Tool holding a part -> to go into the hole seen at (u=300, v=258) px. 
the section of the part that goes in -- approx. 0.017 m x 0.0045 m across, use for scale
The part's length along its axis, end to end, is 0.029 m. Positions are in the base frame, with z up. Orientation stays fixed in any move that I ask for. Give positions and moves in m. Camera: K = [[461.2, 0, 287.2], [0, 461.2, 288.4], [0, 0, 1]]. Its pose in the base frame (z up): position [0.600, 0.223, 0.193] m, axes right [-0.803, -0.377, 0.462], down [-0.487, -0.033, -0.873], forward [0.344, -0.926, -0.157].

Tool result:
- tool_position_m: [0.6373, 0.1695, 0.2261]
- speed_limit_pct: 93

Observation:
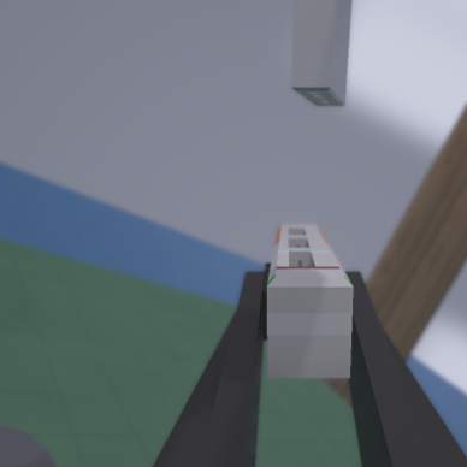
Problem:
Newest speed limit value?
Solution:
93%
